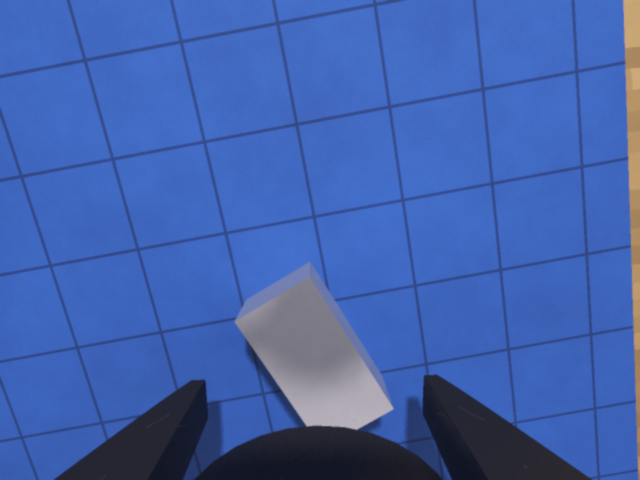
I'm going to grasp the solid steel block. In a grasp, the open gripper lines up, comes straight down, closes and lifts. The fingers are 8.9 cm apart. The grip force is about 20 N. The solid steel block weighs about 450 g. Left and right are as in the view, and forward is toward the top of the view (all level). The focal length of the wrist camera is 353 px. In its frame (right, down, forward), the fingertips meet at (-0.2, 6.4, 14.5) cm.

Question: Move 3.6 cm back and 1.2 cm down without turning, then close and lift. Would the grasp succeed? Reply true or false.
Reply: false

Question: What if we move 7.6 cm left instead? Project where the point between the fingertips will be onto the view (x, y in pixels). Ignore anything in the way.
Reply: (130, 398)
